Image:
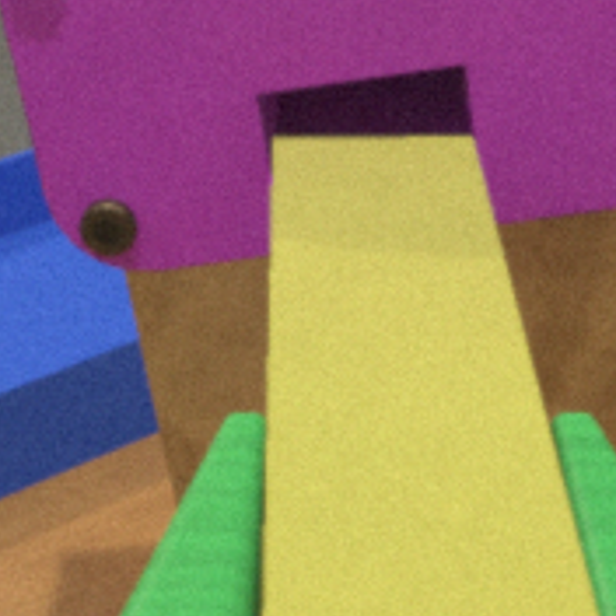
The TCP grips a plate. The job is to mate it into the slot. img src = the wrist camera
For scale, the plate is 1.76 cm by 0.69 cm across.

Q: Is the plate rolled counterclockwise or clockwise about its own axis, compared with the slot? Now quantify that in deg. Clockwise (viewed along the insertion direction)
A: 8° clockwise
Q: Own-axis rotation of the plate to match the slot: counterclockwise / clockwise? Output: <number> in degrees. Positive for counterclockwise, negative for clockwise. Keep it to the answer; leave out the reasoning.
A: 8
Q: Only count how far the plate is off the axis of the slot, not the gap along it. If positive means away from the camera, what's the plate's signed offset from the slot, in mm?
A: +2 mm
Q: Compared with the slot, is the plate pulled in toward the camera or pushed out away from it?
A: Pushed out
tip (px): (372, 174)
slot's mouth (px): (367, 124)
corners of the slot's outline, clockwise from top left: (256, 93), (466, 64), (476, 154), (271, 183)
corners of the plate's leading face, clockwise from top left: (273, 138), (472, 135), (469, 209), (274, 211)
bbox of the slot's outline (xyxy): [256, 64, 476, 183]
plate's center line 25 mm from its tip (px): (385, 287)
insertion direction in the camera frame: [-0.01, -0.50, 0.86]
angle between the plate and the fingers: 2°
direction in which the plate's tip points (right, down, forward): [-0.03, -0.50, 0.87]
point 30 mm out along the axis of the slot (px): (373, 251)
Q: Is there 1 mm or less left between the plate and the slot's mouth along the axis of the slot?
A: no
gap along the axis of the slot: 8 mm
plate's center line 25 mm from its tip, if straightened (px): (378, 288)
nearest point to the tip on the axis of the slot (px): (368, 154)
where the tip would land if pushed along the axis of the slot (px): (370, 144)
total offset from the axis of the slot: 2 mm
